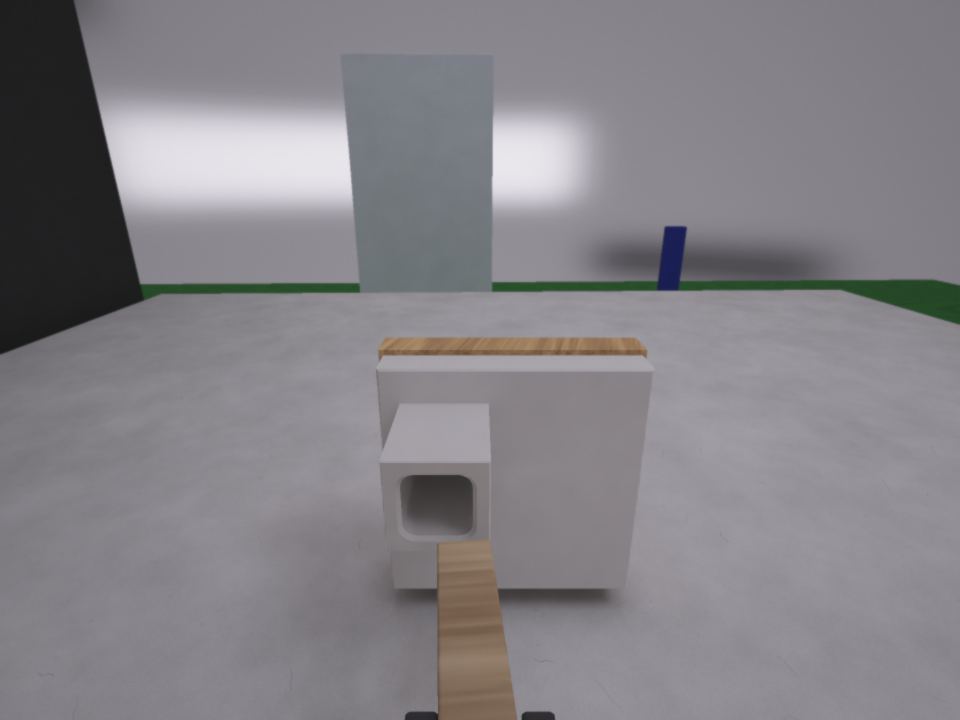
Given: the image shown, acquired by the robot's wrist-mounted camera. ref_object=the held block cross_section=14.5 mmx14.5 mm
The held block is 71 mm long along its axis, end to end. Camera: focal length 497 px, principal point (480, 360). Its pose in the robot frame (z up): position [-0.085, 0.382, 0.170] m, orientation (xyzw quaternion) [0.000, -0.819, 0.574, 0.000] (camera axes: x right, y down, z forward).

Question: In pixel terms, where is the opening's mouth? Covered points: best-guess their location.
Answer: (436, 508)
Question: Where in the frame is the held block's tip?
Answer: (463, 560)
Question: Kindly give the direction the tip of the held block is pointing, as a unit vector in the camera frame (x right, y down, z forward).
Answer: [-0.08, -0.34, 0.94]
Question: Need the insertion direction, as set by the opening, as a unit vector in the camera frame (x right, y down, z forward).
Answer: [0.00, -0.34, 0.94]
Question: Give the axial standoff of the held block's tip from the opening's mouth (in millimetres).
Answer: 12.1
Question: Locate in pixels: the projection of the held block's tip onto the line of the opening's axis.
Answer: (433, 536)
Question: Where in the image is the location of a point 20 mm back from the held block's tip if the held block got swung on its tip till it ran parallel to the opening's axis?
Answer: (461, 620)
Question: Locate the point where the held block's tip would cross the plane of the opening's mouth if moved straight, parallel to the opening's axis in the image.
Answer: (465, 531)
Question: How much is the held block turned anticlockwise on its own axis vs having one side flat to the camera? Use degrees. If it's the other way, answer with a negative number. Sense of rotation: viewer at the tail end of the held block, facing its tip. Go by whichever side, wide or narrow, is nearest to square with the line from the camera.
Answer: -3
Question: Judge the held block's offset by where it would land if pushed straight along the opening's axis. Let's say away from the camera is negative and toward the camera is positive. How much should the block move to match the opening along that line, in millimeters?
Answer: +7.3 mm
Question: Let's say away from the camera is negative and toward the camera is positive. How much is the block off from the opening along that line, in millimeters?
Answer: -7.3 mm
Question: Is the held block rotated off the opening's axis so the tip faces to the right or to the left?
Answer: Left
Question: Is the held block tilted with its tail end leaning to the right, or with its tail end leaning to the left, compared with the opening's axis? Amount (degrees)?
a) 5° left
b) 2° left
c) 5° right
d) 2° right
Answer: c
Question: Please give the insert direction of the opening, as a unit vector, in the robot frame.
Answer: [0.00, -1.00, 0.00]
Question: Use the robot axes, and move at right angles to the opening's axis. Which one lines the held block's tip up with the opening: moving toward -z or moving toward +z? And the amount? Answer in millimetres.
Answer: 8.1 mm +z
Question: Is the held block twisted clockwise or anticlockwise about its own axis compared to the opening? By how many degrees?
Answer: 0°
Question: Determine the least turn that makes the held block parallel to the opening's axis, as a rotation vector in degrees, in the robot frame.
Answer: [0, 0, -5]
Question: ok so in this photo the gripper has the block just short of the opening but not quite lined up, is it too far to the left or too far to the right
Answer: too far to the right
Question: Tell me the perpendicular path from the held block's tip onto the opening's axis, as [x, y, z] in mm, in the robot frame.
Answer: [8.3, 0.0, 8.1]
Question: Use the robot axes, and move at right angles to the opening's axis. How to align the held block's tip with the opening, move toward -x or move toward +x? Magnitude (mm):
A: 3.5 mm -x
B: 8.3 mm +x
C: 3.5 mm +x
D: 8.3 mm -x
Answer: B
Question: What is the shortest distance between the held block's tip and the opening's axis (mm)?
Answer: 11.6
